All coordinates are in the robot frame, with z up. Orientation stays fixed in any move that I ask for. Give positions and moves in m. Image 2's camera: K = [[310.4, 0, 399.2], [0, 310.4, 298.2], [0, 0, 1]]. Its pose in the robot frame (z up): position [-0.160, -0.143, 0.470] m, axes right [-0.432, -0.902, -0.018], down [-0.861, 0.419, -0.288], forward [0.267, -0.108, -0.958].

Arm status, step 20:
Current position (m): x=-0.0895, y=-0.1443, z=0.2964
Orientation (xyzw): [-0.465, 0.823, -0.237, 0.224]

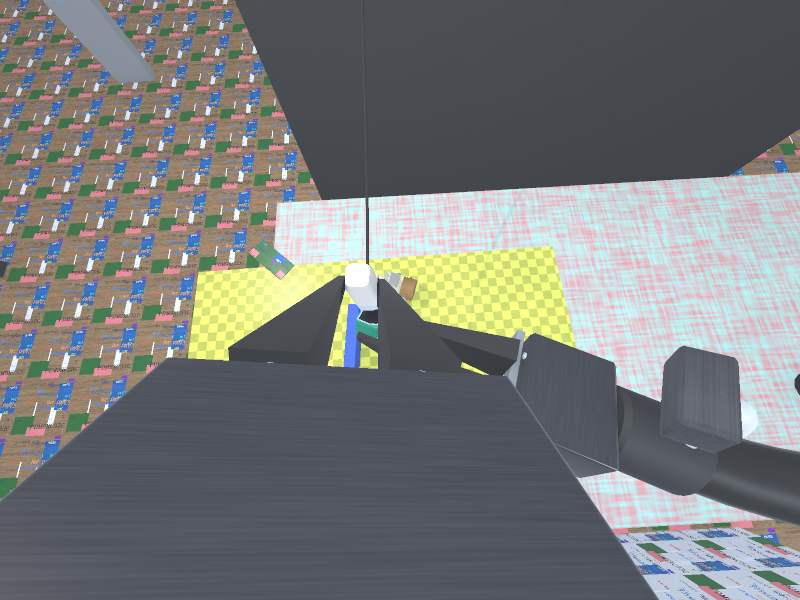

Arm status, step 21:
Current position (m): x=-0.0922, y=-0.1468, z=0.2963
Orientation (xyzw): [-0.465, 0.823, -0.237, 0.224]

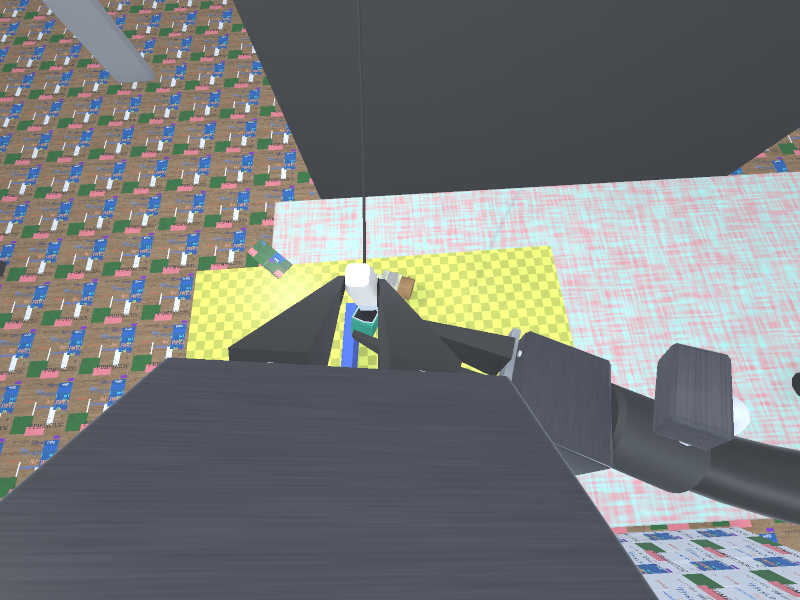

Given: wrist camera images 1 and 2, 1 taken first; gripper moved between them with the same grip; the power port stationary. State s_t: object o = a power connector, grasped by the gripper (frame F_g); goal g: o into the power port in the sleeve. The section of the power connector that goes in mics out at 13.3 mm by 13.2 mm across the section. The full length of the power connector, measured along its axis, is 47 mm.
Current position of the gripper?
x=-0.0922, y=-0.1468, z=0.2963
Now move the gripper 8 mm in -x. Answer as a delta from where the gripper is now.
x=-0.0080, y=0.0000, z=0.0000
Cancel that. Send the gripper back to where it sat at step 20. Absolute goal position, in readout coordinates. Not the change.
x=-0.0895, y=-0.1443, z=0.2964
